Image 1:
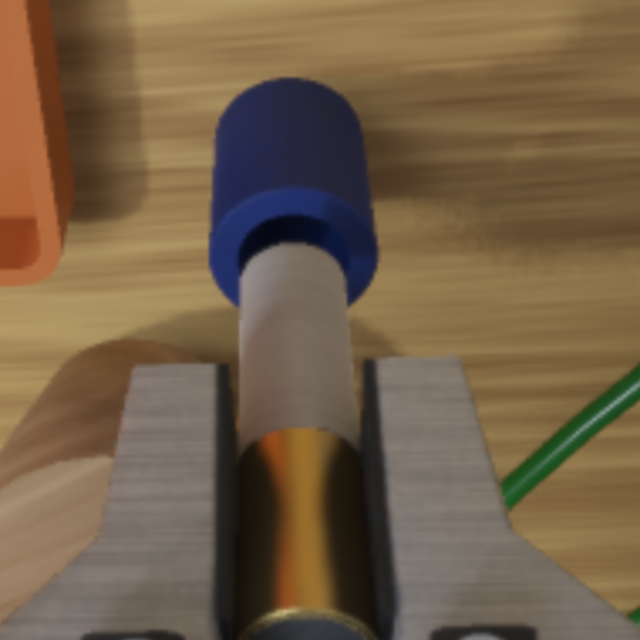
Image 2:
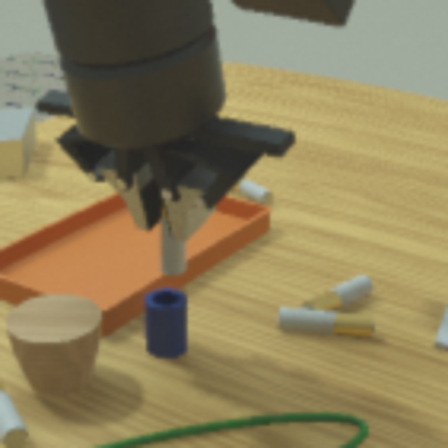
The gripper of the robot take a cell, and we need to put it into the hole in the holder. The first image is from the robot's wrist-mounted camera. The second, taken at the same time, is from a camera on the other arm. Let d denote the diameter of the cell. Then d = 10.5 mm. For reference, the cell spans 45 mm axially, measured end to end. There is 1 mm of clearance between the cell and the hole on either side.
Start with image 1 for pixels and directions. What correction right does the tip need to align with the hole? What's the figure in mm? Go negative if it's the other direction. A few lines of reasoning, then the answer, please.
Tip at (292, 283), hole at (293, 260)
Gap along the axis ≈ 11.0 mm
Pushed straight in, it lands at (290, 221)
Its miss has a component of 1.7 px left
Scale that way ≈ 9.18 px/mm
Offset = 1.7 / 9.18 = 0.2 mm
Answer: 0.2

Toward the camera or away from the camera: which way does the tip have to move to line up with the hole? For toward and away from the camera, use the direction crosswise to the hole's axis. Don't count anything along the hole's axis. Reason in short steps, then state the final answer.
Image 1: tip at (292, 283), hole at (293, 260)
Image 2: tip at (172, 270), hole at (166, 298)
Let g be the gap along the axis, d the offset away from image 1's camera, and s the offset to the right in image 1
s ≈ -0.2 mm
In image 1 it looks 2.3 mm out along the axis: 0.6 g + 0.8 d = 2.3
In image 2 it looks 11.7 mm out along the axis: 0.88 g - 0.38 d - 0.28 s = 11.7
Solving: g = 10.9 mm, d = -5.3 mm
Answer: away
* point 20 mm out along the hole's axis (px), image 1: (298, 383)
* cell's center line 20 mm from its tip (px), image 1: (298, 423)
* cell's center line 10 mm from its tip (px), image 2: (172, 249)
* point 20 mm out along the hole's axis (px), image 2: (165, 255)
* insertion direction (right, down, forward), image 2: [-0.02, 0.81, 0.59]
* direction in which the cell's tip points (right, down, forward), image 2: [-0.02, 0.81, 0.59]
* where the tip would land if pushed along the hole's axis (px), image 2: (172, 293)
